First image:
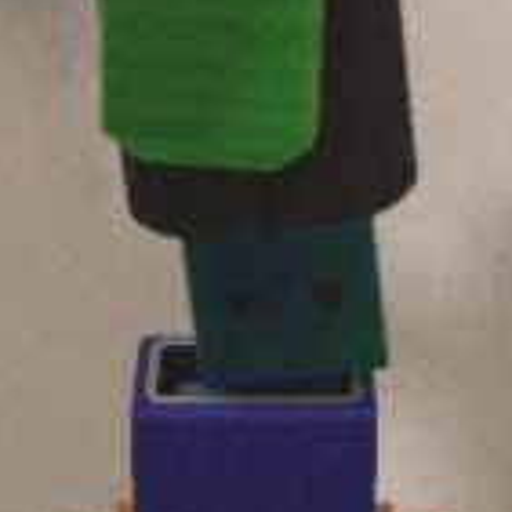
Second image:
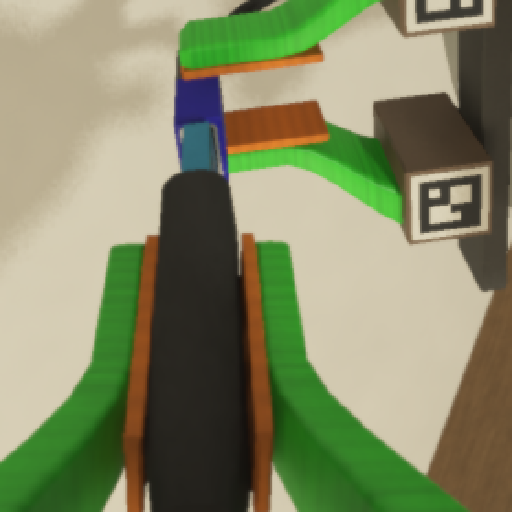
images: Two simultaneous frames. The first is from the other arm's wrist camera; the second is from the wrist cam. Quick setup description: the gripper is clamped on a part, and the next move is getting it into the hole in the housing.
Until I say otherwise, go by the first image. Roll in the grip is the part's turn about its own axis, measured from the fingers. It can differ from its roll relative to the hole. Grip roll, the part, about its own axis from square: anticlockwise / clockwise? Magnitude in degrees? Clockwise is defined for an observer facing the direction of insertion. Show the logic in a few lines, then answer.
Across its tip, its midline runs from [202, 369] to [386, 348]
Square in the fingers, that would run from [203, 361] to [387, 356]
So it's rolled about 8° anticlockwise
Answer: 8° anticlockwise

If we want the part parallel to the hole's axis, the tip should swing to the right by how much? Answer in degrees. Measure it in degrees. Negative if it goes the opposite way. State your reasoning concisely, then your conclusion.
Tip at [294, 359]
10 mm back along its center line: [276, 219]
If it were straight, that would be at [295, 220]
The difference has a component of 18.9 px to the left
At about 15.91 px/mm, that's 18.9 / 15.91 = 1.2 mm
Its rear end leans asin(1.2 / 10) = 7° that way, so its tip points to the right
Answer: -7

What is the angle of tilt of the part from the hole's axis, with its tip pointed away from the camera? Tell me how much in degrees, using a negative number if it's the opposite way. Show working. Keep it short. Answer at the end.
Tip at [294, 359]
10 mm back along its center line: [276, 219]
If it were straight, that would be at [295, 220]
The difference has a component of 2.4 px further from the camera
At about 8.74 px/mm, that's 2.4 / 8.74 = 0.3 mm
Its rear end leans asin(0.3 / 10) = 2° that way, so its tip points nearer to the camera
Answer: -2

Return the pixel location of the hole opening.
[254, 370]

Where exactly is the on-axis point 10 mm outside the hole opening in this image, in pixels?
[254, 233]

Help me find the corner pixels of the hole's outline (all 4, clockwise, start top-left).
[160, 346], [347, 346], [353, 397], [155, 397]

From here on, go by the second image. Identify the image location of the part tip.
[200, 149]

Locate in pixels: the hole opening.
[202, 159]

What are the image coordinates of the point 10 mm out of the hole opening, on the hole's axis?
[203, 203]

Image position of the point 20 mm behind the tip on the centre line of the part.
[200, 260]

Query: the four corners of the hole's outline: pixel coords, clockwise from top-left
[183, 130], [212, 126], [220, 187], [192, 191]

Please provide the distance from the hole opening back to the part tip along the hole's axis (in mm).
0.9

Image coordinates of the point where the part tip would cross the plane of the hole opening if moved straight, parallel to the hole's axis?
[200, 146]

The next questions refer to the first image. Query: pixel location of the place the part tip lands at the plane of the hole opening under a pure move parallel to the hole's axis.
[294, 371]
